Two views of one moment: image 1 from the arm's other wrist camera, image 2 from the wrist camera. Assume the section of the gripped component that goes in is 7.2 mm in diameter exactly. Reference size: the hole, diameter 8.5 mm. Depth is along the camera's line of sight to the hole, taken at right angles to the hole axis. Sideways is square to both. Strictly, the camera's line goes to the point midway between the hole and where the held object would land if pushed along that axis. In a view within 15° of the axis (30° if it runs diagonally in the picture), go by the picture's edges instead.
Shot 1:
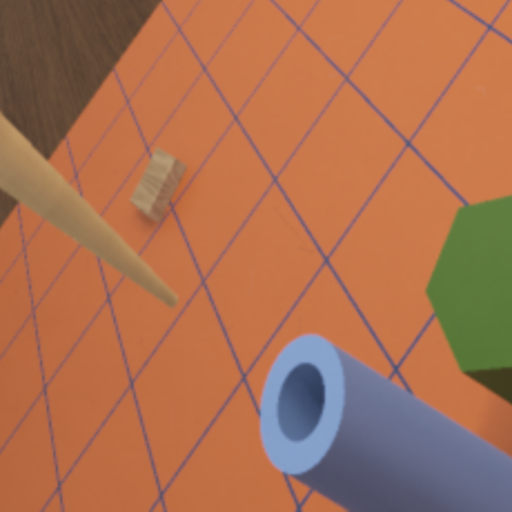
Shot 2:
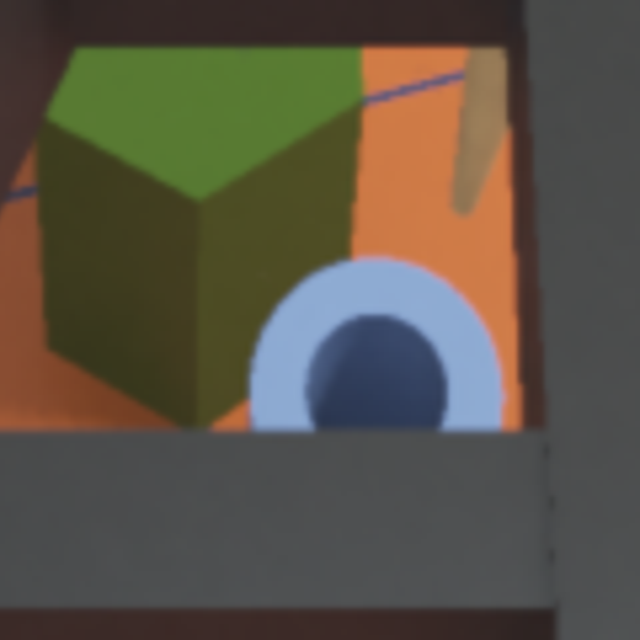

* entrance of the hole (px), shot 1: [300, 401]
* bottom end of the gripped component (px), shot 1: [174, 302]
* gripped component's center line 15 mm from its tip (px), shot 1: [80, 221]
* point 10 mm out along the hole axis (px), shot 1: [237, 362]
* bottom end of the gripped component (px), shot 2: [462, 204]
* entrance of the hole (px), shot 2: [376, 389]
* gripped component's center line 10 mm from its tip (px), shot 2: [493, 83]
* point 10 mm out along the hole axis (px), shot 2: [385, 304]
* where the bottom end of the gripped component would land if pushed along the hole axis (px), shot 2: [434, 409]
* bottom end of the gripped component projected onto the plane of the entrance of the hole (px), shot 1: [321, 393]
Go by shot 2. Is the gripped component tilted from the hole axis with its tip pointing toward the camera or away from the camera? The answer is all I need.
toward
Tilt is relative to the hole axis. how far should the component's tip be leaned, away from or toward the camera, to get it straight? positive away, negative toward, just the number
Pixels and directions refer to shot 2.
+6°
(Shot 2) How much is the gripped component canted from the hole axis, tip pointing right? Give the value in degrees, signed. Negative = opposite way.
-4
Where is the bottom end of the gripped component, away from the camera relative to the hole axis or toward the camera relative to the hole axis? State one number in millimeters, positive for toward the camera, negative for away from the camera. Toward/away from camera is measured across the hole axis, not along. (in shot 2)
0.5
